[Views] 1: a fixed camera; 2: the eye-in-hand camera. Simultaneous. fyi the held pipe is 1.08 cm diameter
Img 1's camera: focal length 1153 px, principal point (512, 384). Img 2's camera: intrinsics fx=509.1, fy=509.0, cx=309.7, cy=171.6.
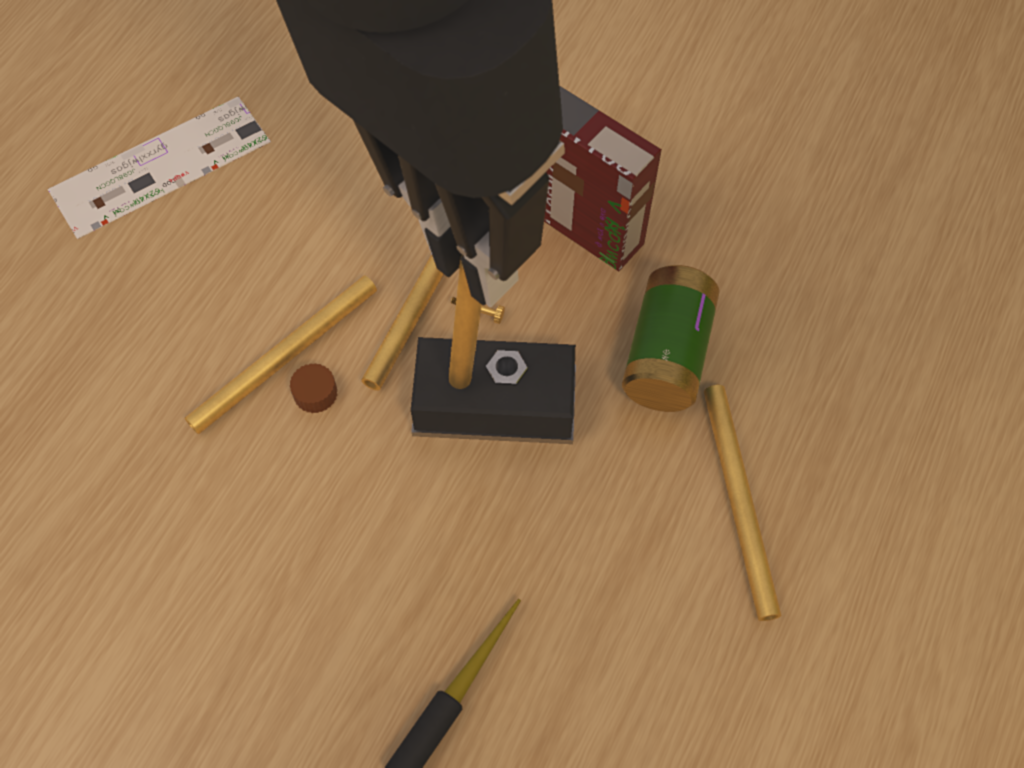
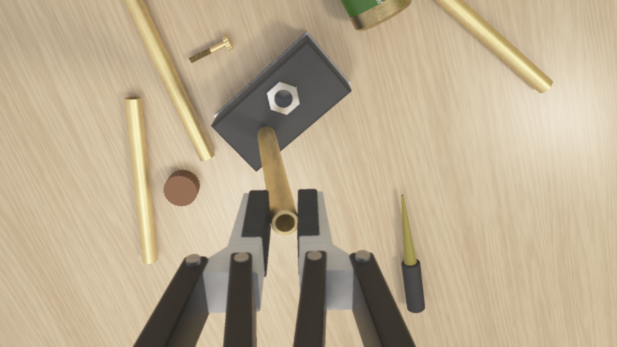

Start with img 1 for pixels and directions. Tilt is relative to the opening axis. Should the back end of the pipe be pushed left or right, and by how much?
Left, 5°

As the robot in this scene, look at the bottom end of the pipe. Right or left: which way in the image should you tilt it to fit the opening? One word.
right

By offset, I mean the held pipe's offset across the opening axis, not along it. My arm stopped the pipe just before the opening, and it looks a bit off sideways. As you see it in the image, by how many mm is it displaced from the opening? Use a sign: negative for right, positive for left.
+23.0 mm

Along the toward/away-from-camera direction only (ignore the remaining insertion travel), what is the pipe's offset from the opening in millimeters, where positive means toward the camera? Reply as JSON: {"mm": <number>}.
{"mm": 6.9}

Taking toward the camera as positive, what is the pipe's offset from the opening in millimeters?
6.9 mm

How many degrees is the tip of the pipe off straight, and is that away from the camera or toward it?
5°, away from the camera

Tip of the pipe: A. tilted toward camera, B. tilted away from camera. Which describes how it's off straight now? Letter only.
B
